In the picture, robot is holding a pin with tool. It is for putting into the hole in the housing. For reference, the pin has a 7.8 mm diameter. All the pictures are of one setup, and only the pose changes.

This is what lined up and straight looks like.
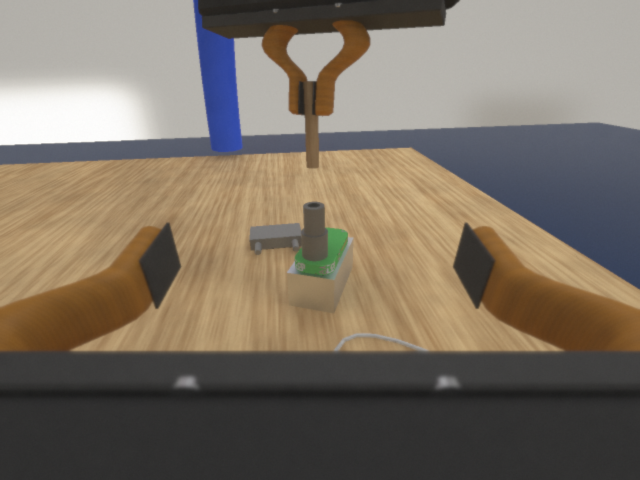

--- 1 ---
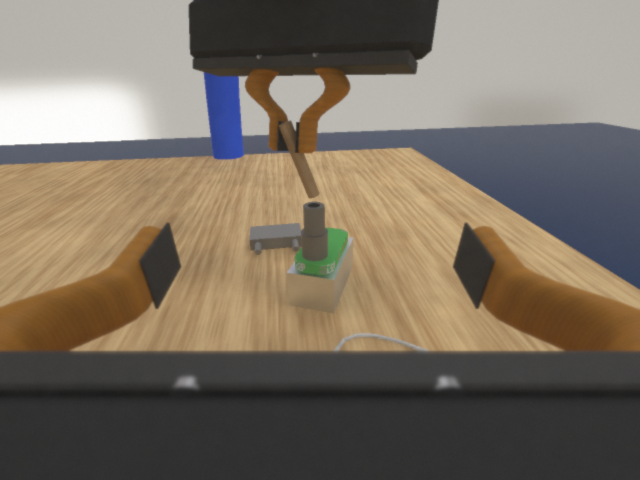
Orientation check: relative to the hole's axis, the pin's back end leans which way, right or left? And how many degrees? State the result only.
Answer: 19° left
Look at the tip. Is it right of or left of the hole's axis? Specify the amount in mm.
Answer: 0.2 mm right
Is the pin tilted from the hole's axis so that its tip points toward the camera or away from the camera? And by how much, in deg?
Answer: 2° away
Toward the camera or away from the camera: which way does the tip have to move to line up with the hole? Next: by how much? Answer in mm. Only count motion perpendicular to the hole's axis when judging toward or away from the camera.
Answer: 1.3 mm toward

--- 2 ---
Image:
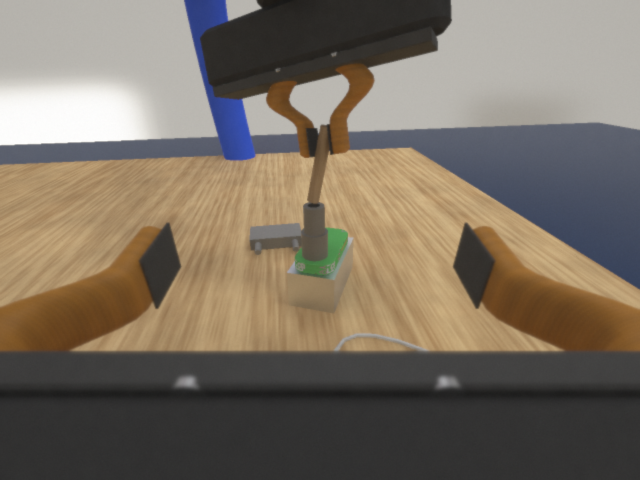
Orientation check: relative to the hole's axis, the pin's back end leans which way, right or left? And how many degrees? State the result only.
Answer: 11° right
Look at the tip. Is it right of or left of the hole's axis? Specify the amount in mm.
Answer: 0.5 mm left
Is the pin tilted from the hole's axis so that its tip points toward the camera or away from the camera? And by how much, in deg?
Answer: 4° away
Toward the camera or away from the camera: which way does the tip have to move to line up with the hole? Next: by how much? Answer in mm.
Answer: 2.5 mm toward

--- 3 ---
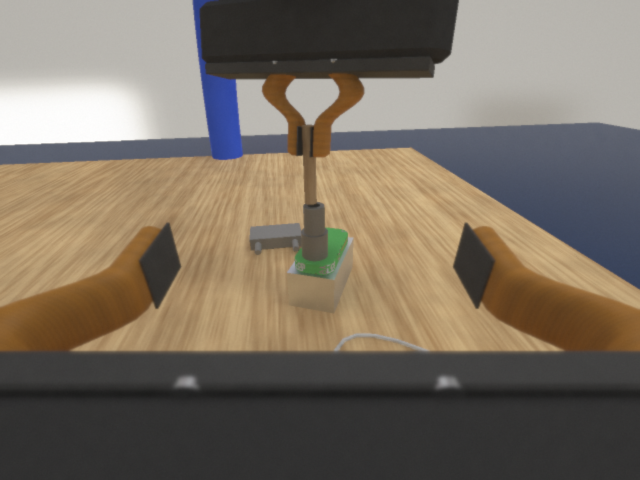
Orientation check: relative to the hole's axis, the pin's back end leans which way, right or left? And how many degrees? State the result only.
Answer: 0°
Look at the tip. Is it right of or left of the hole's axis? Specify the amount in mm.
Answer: 1.9 mm left
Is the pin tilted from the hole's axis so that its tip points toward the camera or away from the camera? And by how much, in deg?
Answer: 0°
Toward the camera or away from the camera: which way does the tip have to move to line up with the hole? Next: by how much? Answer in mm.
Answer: 0.7 mm toward

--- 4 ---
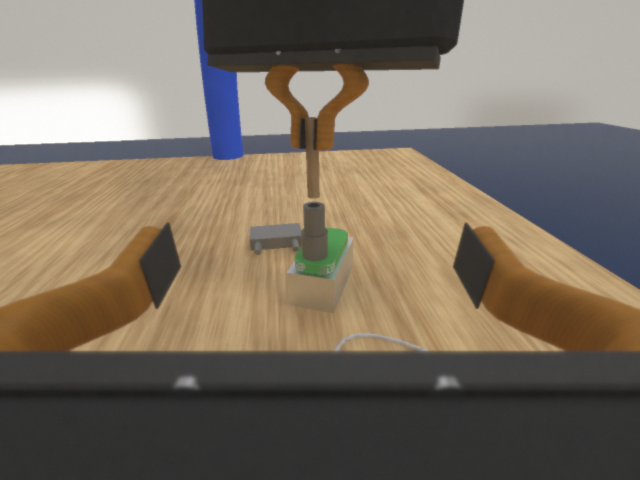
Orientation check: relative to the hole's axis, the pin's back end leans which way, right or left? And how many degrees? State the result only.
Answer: 0°
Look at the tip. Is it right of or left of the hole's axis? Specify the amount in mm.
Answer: 0.0 mm
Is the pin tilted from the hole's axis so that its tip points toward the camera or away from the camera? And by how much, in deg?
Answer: 0°
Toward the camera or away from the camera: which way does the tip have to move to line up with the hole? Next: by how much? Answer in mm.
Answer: 0.0 mm

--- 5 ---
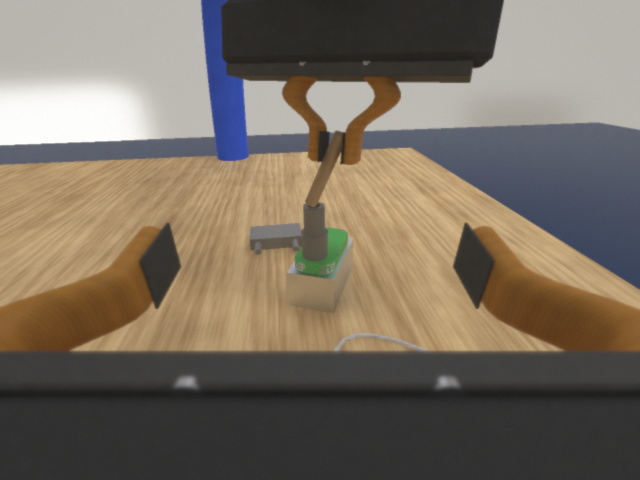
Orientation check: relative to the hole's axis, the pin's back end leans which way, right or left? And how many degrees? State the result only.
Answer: 22° right
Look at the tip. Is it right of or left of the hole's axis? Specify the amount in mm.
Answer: 1.8 mm left
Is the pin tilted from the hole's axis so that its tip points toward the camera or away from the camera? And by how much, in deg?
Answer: 11° away
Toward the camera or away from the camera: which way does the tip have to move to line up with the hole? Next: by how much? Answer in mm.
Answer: 3.9 mm away

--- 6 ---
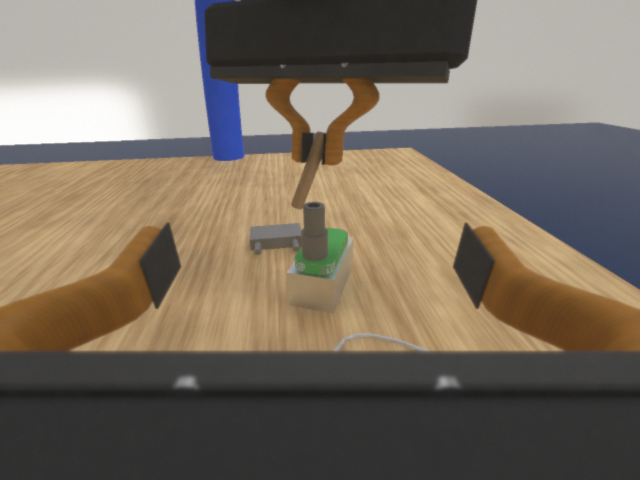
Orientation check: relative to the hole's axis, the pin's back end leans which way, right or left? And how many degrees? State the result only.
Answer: 21° right
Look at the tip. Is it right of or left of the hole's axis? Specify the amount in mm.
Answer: 10.7 mm left
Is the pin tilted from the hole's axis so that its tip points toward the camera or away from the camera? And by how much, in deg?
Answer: 5° away
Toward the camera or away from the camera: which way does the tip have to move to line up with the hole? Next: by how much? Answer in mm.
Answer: 4.4 mm away

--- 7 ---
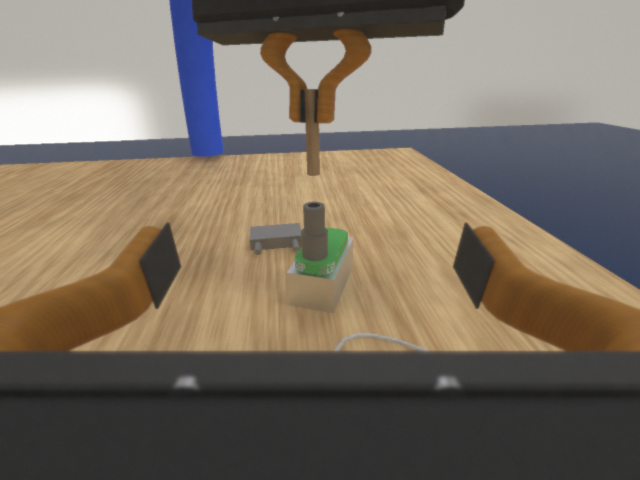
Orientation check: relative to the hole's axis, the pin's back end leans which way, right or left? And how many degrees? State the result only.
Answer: 0°
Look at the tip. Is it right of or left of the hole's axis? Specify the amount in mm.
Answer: 0.3 mm right
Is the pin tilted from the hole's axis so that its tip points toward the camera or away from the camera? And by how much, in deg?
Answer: 0°
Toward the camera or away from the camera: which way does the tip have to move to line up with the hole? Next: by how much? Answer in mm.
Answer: 2.2 mm away
